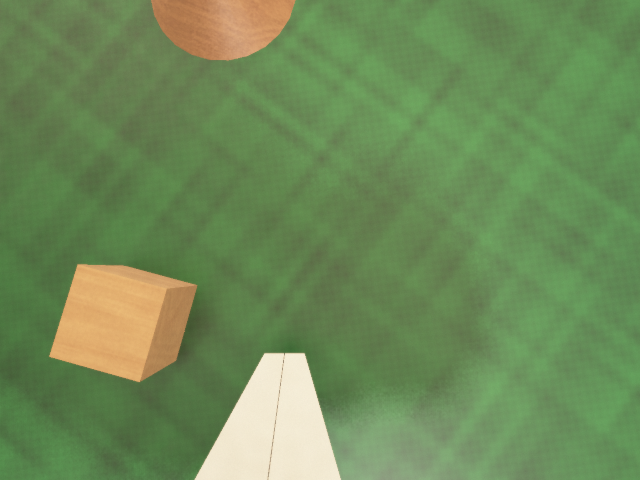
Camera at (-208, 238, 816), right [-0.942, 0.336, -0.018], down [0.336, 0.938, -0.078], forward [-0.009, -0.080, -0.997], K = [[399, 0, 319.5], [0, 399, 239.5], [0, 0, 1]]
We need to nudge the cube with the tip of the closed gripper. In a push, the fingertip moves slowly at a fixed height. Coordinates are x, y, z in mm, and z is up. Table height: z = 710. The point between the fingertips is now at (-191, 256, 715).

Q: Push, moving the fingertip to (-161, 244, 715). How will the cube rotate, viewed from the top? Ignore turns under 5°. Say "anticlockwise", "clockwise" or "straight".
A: clockwise
